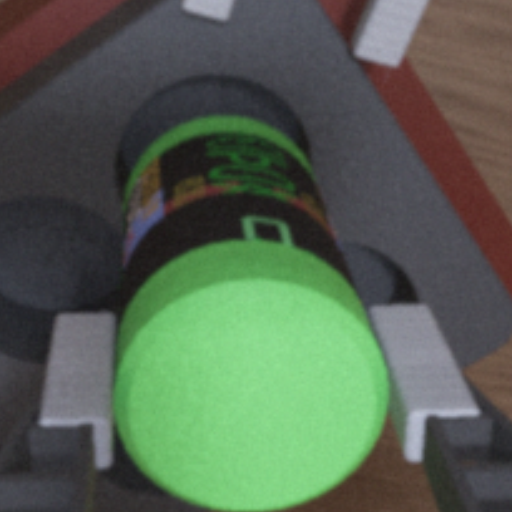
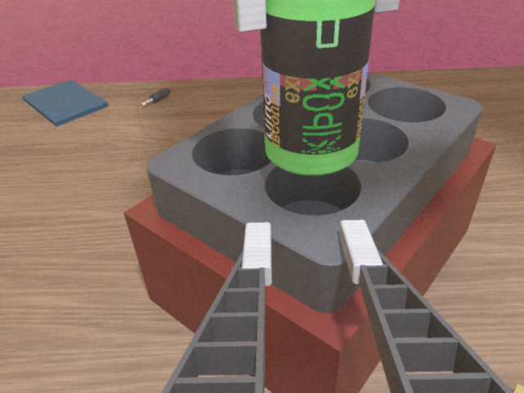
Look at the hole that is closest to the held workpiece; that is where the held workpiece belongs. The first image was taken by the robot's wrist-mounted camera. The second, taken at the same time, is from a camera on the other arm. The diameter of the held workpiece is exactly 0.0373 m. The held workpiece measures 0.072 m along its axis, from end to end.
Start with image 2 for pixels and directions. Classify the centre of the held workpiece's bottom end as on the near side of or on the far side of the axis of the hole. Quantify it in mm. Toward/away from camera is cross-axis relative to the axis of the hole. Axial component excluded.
0.8 mm to the far side
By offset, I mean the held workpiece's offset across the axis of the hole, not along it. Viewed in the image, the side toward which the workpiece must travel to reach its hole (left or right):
Right
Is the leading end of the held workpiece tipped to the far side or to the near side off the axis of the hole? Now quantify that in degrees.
0°
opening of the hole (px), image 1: (213, 170)
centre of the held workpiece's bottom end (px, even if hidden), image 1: (220, 204)
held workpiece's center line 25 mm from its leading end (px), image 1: (229, 259)
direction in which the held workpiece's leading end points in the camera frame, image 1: [0.01, -0.42, 0.91]
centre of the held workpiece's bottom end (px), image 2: (311, 151)
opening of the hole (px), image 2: (312, 183)
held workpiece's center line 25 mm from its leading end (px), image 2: (313, 95)
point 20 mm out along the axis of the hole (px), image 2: (314, 144)
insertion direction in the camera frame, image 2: [0.04, 0.78, 0.63]
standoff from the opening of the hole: 15.8 mm
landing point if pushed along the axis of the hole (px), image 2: (310, 182)
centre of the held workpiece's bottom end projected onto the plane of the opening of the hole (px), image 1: (216, 175)
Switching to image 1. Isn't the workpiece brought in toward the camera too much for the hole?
No
